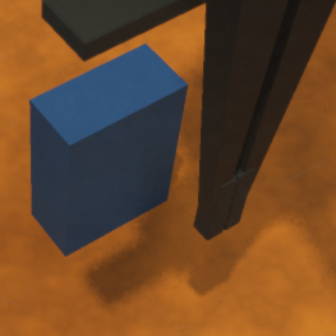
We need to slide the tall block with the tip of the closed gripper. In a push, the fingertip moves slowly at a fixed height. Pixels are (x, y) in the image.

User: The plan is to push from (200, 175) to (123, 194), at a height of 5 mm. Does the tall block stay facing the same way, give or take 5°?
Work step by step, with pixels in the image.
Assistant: In the image, it goes mostly left.
The center of mass is at (104, 154). Projected to the push's height, it's at (100, 199).
The push's line passes through the center of mass.
Pushing left, through the center of mass, slides it with almost no turn.
Answer: Yes.
